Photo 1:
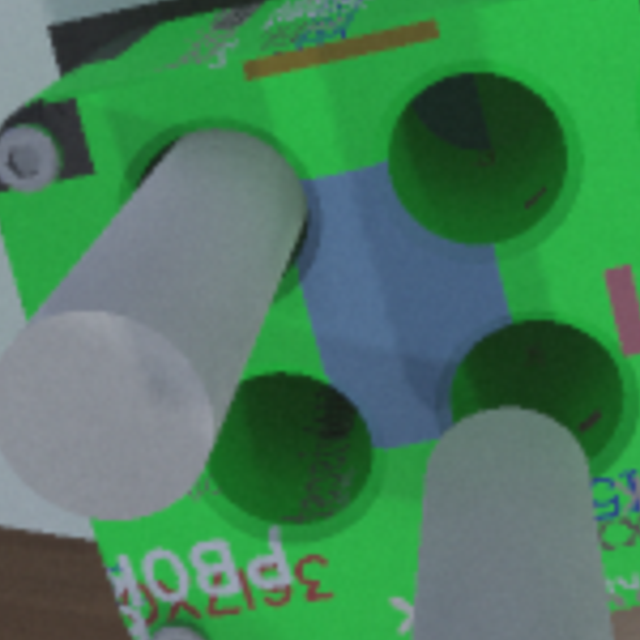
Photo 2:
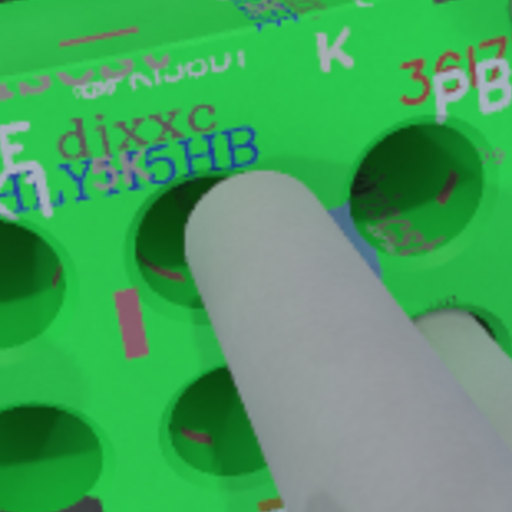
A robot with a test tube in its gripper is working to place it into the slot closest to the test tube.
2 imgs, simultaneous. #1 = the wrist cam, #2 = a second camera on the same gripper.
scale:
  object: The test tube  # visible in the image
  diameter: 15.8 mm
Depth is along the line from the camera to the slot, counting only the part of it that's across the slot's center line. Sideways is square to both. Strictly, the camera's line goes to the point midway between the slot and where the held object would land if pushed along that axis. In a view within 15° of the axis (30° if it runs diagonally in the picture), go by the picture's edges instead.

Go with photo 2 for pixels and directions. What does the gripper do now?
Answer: Shift the test tube 5.0 mm left and 2.7 mm away from the camera. Then guide it straight in.
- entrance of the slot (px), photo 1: (537,405)
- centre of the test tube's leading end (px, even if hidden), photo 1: (507,477)
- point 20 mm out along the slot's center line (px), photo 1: (544,488)
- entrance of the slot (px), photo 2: (211,248)
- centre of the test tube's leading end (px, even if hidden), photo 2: (253,233)
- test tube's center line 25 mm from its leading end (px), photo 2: (309,333)
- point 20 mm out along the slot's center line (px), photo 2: (245,322)
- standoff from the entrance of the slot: 7.2 mm
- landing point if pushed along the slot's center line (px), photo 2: (240,210)
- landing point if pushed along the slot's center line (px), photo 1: (506,448)
